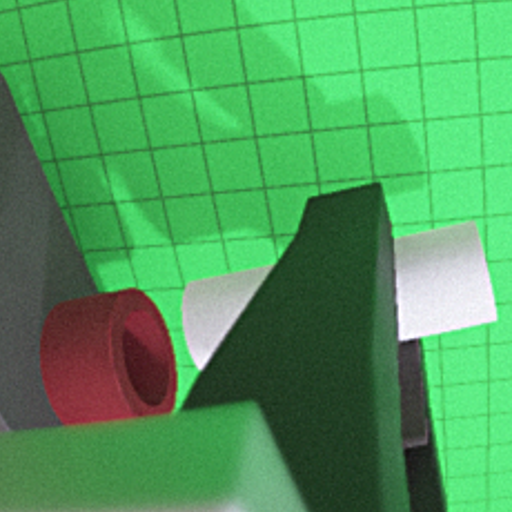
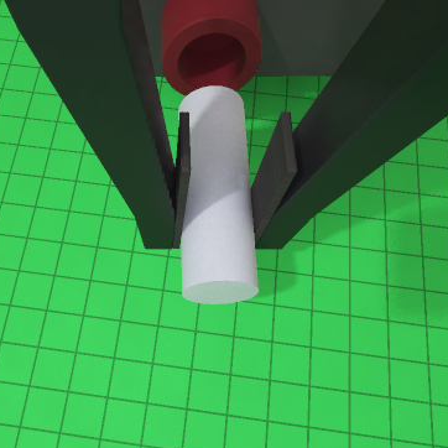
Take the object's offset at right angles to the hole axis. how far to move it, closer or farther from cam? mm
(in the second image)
closer, 6.6 mm
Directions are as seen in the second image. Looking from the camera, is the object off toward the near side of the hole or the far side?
Far side
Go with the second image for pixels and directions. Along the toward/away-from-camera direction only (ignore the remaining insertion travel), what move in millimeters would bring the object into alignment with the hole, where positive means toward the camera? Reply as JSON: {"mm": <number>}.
{"mm": 6.6}
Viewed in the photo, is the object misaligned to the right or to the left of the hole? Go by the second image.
Left
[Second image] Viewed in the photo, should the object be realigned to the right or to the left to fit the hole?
Right
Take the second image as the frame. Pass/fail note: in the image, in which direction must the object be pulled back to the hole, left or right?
Right
